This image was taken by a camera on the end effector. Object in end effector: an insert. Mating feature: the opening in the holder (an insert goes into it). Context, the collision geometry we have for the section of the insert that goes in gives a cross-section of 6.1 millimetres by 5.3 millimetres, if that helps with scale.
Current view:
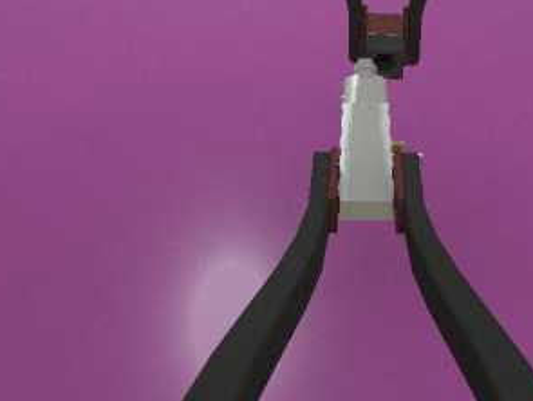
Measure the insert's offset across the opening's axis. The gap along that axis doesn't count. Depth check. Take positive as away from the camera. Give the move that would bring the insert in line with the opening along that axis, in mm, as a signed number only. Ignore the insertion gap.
+2.8
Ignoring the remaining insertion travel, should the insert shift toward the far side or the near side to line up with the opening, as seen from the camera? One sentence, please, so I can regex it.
It should shift toward the far side.
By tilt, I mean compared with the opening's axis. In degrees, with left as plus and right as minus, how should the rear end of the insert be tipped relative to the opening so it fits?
+1.9°
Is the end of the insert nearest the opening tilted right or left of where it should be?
left
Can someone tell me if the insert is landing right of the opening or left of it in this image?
It's landing left of it.
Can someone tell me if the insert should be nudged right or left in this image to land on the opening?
It should be nudged right.
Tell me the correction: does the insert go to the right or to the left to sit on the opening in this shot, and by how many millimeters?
To the right, 5.3 millimeters
